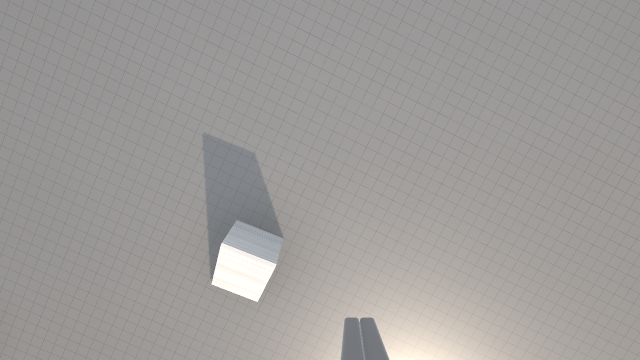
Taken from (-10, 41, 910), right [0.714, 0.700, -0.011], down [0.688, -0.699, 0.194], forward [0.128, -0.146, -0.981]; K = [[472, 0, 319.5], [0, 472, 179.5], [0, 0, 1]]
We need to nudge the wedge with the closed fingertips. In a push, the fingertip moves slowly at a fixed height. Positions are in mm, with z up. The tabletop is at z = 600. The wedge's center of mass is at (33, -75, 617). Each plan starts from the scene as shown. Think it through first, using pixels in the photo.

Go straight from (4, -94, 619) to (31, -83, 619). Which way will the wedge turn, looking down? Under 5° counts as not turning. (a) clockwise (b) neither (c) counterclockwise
Center of mass: (247, 260)
Path: (195, 252) to (237, 268)
Looking along the push, its line passes 7 mm right of the center of mass.
Pushing on the right turns it counterclockwise.
Answer: c

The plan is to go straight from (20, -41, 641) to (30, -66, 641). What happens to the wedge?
Center of mass: (247, 260)
Path: (263, 222) to (247, 262)
Looking along the push, its line passes 1 mm left of the center of mass.
That leaves almost no lever to turn it.
Answer: It slides along with almost no turn.
